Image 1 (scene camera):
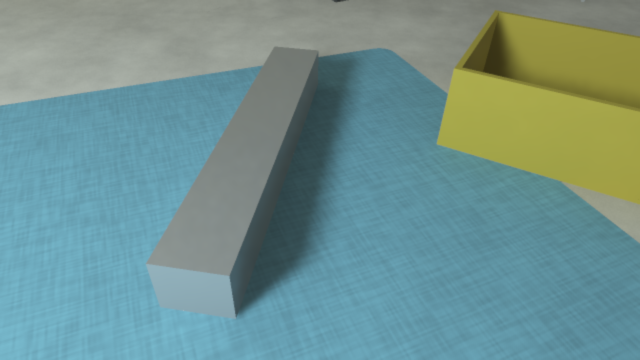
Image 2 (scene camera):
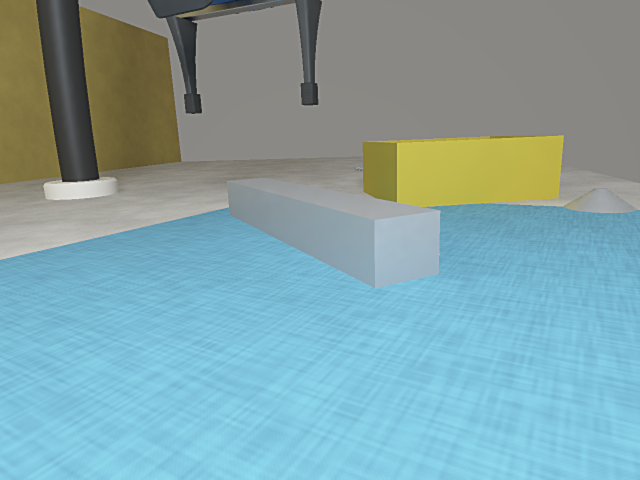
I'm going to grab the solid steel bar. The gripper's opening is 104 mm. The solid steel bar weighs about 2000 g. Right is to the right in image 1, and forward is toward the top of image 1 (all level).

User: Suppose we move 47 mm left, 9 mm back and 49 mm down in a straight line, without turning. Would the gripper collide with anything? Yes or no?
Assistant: No
